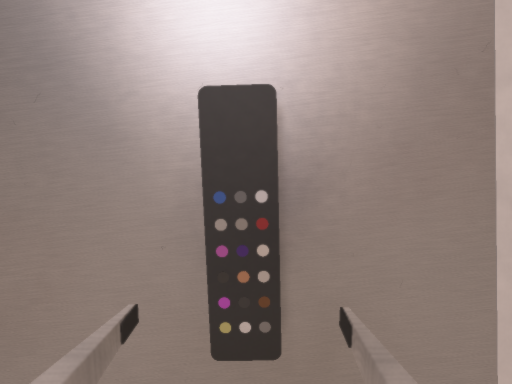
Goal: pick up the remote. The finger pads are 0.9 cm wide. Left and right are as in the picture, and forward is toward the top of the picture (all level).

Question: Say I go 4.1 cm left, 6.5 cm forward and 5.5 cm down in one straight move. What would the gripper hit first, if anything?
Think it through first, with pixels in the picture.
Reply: Path of the gripper's tip: (238, 314) to (175, 165)
Height above the table: 6.4 cm to 0.8 cm
After 7.9 cm, a finger hits the remote at (264, 192).
Answer: The remote
